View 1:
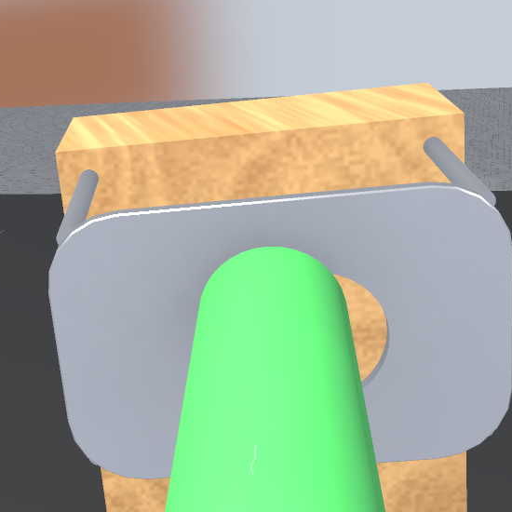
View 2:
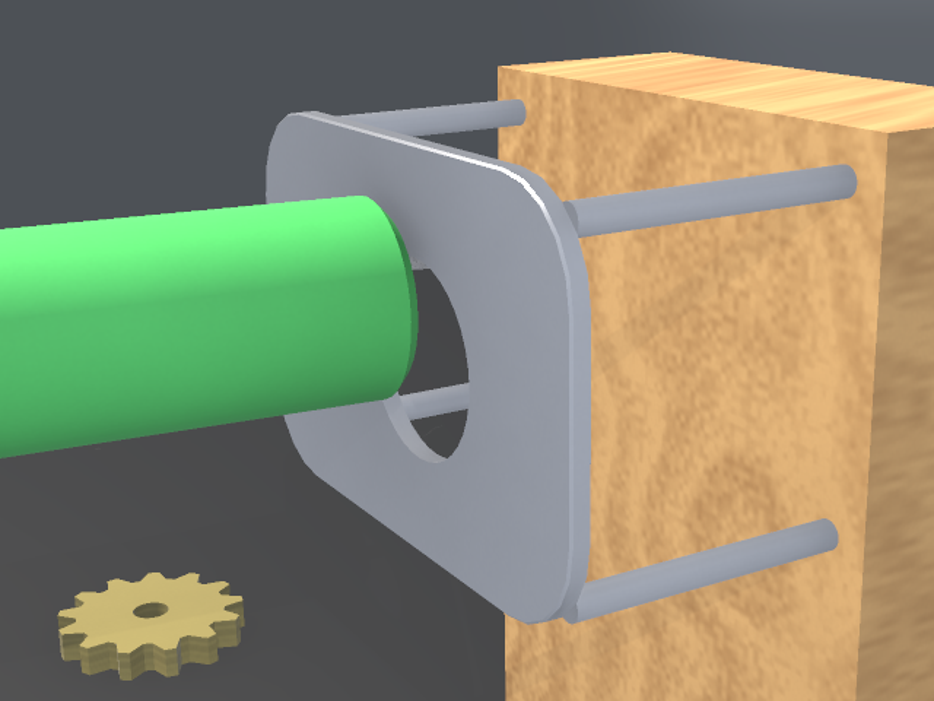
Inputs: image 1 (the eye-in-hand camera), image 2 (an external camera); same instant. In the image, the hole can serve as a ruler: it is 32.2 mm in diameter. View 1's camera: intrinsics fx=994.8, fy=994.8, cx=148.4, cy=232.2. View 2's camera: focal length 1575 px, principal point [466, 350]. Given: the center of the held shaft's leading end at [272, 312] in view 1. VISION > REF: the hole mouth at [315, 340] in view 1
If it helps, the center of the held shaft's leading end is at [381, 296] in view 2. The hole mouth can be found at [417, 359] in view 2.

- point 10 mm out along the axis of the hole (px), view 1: [321, 361]
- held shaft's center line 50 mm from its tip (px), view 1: [273, 429]
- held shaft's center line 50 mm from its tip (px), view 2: [58, 336]
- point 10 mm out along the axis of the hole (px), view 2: [358, 370]
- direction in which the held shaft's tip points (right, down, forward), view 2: [0.90, -0.13, 0.41]
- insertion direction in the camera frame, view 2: [0.87, -0.16, 0.47]
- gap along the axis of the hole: 1.1 mm
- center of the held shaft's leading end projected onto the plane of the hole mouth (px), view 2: [388, 295]
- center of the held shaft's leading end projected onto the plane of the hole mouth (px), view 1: [272, 310]

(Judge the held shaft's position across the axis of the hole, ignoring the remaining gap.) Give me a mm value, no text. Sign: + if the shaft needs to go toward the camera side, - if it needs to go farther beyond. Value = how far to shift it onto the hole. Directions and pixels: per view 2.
6.2

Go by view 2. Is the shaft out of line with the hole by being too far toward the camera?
No

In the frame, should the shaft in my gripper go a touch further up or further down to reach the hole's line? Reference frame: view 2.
down

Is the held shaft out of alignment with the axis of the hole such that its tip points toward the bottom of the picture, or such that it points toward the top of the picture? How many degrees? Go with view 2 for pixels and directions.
down, 2 degrees

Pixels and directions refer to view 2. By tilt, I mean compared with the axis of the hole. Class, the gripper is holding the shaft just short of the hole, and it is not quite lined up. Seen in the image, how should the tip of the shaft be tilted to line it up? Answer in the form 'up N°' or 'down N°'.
up 2°

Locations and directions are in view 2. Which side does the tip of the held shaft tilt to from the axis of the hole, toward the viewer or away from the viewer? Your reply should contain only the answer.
toward

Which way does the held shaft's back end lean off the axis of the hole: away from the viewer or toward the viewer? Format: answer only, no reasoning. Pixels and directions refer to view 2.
away

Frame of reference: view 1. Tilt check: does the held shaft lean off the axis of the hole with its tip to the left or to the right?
right

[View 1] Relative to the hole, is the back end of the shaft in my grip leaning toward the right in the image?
No
